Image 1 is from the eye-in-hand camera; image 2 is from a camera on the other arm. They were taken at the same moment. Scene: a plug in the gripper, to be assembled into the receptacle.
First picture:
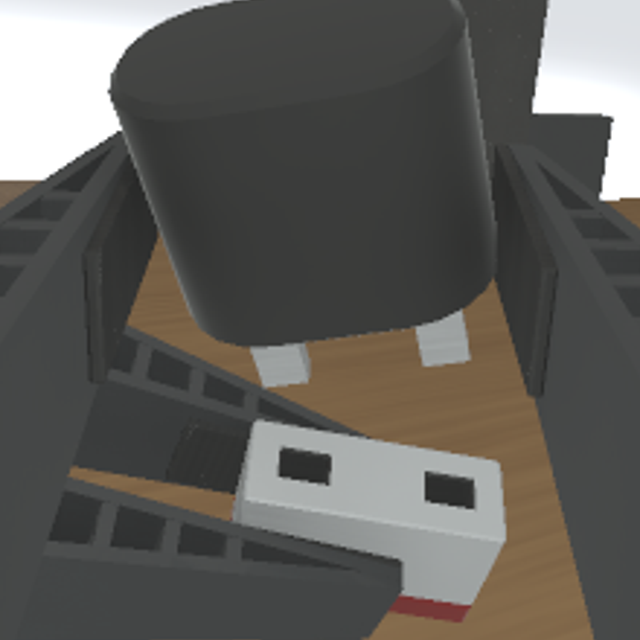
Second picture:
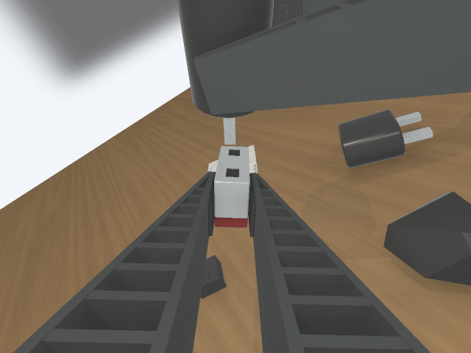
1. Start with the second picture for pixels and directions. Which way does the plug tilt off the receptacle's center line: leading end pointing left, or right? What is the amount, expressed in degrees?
right, 2°

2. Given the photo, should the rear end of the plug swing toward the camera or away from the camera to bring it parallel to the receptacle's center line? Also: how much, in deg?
away, 23°

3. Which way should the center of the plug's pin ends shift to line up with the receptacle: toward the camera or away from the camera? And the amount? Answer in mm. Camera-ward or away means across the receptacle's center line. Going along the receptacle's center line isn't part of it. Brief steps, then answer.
The second picture: leading end at [230, 120], receptacle at [233, 161]
The first picture: leading end at [366, 366], receptacle at [377, 478]
Let g be the gap along the axis, d the offset away from the second picture's camera, and s the offset to the right in the second picture
s ≈ -1.8 mm
In the second picture it looks 16.6 mm out along the axis: 0.91 g + 0.42 d = 16.6
In the first picture it looks -6.8 mm across the axis (right is positive): 0.95 d + 0.3 s = -6.8
Solving: g = 21.3 mm, d = -6.6 mm
Answer: away, 6.6 mm

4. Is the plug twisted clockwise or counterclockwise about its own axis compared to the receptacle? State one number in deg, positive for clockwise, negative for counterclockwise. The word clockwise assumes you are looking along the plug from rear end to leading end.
-2

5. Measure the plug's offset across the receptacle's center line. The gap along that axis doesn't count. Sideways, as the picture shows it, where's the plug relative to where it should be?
Too far left
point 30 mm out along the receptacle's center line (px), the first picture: [429, 340]
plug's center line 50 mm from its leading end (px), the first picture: [285, 50]
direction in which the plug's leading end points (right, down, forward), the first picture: [0.19, 0.80, 0.57]
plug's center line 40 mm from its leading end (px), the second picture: [226, 13]
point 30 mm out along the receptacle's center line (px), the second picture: [235, 95]
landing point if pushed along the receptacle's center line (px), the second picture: [229, 168]
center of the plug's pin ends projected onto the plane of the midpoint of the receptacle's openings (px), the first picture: [334, 462]

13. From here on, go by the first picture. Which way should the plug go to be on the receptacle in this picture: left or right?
right

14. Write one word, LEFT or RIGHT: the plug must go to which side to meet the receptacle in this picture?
RIGHT

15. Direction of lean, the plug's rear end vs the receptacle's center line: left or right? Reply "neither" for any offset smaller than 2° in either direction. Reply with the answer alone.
left

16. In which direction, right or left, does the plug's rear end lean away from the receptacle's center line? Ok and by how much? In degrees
left, 23°
